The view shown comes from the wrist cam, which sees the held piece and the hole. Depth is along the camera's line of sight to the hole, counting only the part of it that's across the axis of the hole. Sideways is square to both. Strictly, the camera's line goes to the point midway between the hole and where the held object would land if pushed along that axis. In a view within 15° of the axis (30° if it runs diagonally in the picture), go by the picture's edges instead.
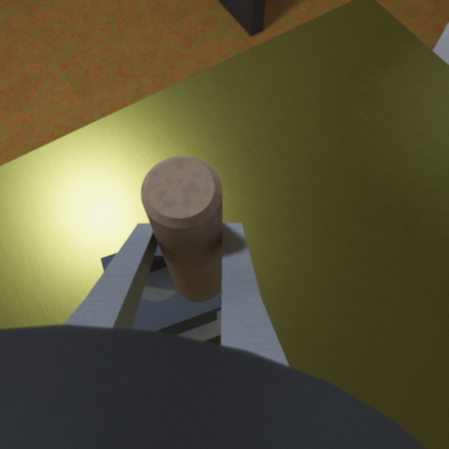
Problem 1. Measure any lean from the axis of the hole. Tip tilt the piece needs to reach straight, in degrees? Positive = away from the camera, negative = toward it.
-2°
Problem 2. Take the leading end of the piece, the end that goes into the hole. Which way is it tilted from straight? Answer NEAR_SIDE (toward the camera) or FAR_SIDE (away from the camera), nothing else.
FAR_SIDE
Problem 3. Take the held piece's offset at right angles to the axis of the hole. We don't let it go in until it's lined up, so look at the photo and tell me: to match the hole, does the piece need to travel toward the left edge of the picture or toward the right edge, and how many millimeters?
Toward the left edge, 19.1 mm
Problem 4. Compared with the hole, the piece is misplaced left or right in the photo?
Right
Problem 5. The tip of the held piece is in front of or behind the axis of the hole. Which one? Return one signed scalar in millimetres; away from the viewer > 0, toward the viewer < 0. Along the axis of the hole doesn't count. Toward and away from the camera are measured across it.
-21.4
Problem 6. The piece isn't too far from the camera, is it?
No, it isn't.
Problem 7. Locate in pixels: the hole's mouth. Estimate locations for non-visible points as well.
(157, 277)
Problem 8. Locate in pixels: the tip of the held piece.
(199, 279)
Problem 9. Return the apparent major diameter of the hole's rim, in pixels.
48
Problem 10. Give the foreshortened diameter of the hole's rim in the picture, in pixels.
44
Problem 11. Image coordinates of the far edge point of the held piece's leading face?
(192, 261)
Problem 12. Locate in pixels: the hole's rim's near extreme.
(164, 299)
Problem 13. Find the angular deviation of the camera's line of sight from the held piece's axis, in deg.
16
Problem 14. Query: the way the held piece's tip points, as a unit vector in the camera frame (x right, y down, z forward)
[0.00, 0.40, 0.92]
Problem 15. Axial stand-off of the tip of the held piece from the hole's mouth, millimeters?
39.3 mm
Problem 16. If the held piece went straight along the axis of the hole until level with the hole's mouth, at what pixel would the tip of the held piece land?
(203, 301)
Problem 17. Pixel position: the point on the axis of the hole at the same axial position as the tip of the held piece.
(145, 252)
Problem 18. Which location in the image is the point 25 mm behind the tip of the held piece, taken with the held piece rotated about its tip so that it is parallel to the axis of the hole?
(195, 260)
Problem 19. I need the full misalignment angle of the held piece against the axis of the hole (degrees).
2
